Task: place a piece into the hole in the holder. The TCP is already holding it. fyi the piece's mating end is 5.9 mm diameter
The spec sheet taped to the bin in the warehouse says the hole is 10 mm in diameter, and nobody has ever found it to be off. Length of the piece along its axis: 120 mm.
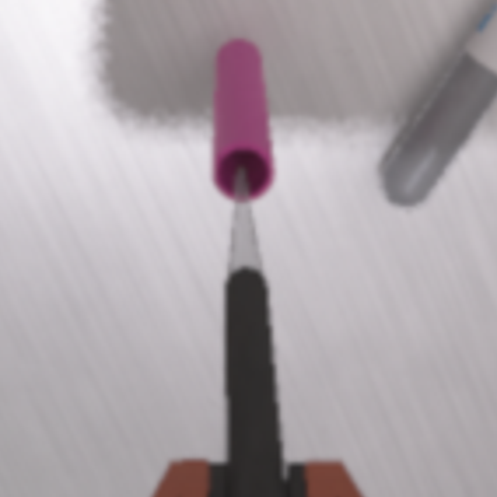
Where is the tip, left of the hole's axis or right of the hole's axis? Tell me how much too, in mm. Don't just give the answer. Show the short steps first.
Tip at (240, 171), hole at (243, 172)
Gap along the axis ≈ 3.0 mm
Pushed straight in, it lands at (240, 165)
Its miss has a component of 2.7 px left
Scale that way ≈ 5.19 px/mm
Offset = 2.7 / 5.19 = 0.5 mm
Answer: left, 0.5 mm
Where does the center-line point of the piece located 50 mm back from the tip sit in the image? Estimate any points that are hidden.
(246, 296)
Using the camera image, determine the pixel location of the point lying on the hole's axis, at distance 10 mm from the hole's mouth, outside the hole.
(244, 192)
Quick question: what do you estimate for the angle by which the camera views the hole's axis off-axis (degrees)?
21 deg
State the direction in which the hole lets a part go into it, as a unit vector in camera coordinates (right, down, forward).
[-0.01, -0.22, 0.98]
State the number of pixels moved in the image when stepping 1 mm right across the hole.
5.2
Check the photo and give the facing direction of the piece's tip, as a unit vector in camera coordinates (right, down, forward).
[-0.01, -0.22, 0.97]
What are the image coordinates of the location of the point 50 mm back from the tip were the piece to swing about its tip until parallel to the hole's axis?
(244, 296)
